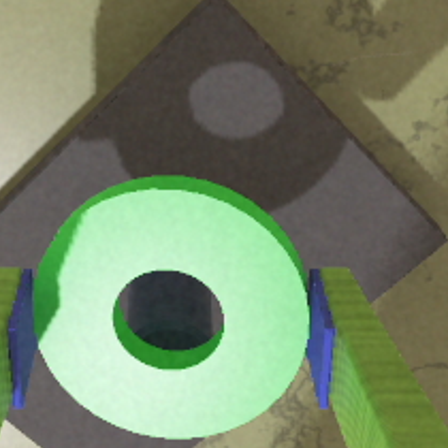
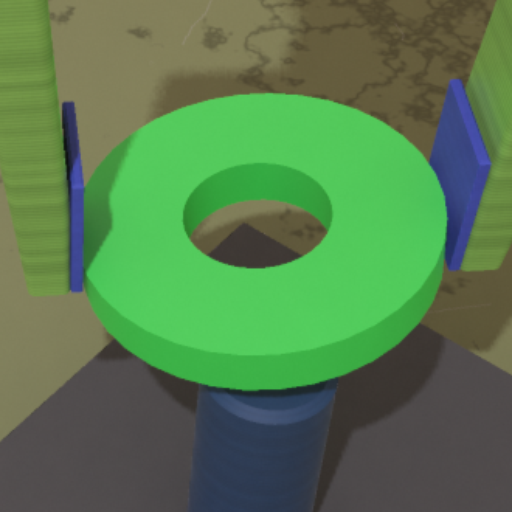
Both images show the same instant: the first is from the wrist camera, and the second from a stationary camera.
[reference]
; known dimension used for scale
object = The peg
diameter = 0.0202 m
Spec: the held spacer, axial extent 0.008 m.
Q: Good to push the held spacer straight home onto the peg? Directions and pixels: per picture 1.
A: No. Swing the held spacer's rear end 7° to the right, pivoting on its leading end. Shift the held spacer 0.8 mm to the left and 17.7 mm away from the viewer. Then guide it straight on.
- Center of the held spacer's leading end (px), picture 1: (172, 303)
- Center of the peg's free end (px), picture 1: (169, 364)
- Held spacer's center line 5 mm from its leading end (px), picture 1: (169, 314)
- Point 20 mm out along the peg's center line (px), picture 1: (169, 416)
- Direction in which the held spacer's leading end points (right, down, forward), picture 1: [0.12, -0.42, 0.90]
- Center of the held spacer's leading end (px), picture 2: (258, 250)
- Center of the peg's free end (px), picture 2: (270, 363)
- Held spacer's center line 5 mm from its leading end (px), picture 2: (257, 227)
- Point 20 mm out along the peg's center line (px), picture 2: (283, 271)
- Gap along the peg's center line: 5.6 mm
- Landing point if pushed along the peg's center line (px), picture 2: (255, 275)
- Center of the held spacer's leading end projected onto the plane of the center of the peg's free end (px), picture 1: (172, 290)
